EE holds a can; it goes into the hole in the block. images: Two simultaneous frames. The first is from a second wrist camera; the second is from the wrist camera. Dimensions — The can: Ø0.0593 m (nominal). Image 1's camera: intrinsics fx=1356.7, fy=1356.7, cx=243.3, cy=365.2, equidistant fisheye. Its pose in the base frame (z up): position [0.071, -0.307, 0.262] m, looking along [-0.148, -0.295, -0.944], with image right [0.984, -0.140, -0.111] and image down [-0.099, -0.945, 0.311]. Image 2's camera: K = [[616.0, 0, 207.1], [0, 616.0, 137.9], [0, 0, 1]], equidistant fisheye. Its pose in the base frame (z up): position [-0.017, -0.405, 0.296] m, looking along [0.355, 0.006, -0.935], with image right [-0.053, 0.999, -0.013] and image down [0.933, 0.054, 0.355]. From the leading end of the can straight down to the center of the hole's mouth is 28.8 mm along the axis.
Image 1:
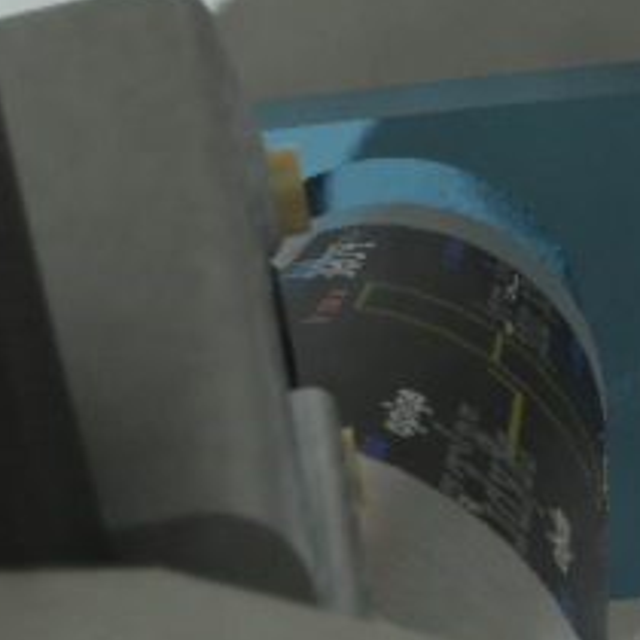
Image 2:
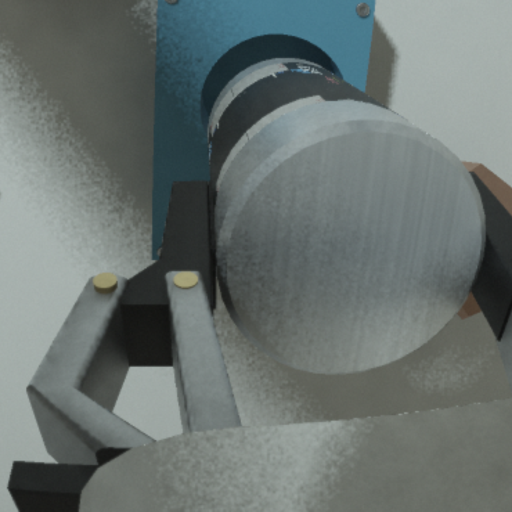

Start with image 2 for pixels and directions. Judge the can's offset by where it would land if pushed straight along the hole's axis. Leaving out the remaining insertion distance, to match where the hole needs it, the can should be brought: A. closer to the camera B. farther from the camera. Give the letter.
A
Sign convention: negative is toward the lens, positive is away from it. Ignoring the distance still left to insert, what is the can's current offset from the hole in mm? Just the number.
1.6
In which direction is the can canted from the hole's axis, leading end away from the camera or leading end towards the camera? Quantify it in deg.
away, 6.5°
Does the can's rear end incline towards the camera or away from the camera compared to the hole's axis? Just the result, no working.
towards
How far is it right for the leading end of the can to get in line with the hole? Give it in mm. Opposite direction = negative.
-0.6
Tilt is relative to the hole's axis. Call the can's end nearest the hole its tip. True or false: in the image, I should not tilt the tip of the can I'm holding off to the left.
True
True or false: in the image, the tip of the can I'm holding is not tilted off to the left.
False
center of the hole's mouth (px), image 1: (395, 348)
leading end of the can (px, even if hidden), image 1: (401, 398)
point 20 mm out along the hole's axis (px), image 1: (394, 387)
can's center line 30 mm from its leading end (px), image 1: (370, 474)
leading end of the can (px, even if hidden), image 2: (284, 133)
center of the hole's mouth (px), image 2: (274, 107)
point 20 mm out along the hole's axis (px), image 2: (279, 122)
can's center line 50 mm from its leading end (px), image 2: (305, 170)
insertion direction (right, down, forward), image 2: [0.01, -0.35, 0.93]
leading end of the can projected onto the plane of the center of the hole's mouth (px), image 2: (277, 110)
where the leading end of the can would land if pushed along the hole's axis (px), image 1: (402, 340)
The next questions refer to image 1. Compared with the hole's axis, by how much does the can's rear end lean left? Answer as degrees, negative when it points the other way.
7.5
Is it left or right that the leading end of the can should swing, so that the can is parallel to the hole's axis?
left
